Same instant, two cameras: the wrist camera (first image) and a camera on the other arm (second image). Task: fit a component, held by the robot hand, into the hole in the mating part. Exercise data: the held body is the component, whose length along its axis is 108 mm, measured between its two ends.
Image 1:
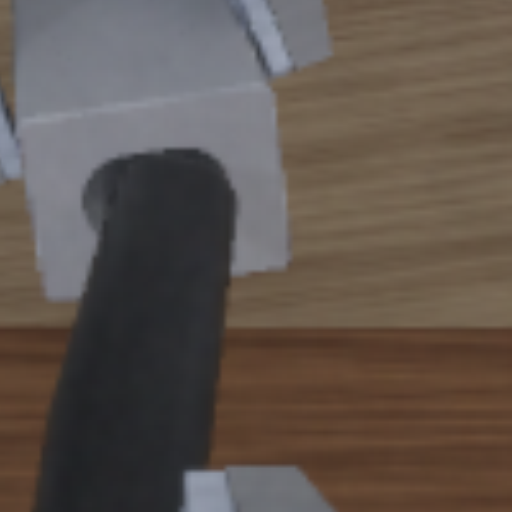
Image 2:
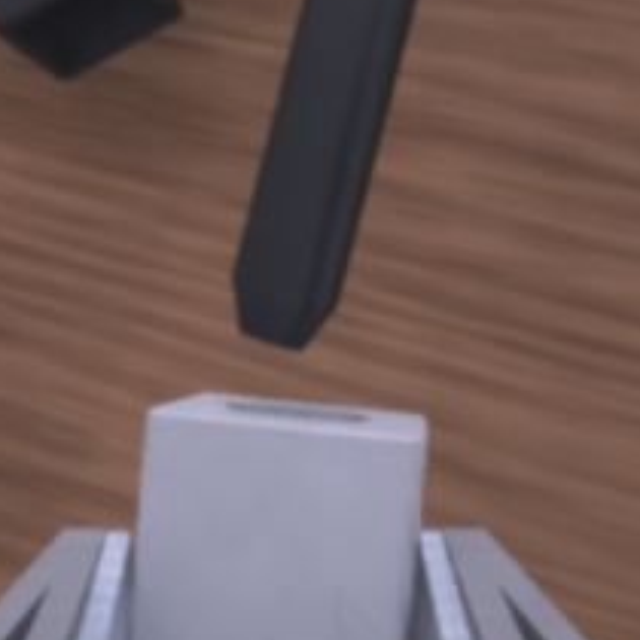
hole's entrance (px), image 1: [156, 197]
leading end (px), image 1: [179, 175]
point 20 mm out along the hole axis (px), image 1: [186, 324]
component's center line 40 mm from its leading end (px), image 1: [117, 487]
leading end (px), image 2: [270, 342]
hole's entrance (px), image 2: [296, 411]
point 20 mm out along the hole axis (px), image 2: [316, 158]
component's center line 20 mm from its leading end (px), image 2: [337, 83]
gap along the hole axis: 5 mm
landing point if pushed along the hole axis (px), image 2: [265, 414]
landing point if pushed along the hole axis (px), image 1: [172, 147]

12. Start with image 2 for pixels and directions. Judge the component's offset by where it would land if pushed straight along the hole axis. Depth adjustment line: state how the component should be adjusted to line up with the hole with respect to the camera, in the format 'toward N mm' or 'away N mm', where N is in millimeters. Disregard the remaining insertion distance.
away 4 mm

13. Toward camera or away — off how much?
4 mm toward the camera.

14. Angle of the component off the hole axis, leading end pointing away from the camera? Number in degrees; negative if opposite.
4

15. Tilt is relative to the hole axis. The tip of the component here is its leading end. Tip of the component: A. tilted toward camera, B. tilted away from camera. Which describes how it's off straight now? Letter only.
B

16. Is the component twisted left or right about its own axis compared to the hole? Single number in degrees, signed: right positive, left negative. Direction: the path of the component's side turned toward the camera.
-19

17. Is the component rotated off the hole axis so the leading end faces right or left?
left
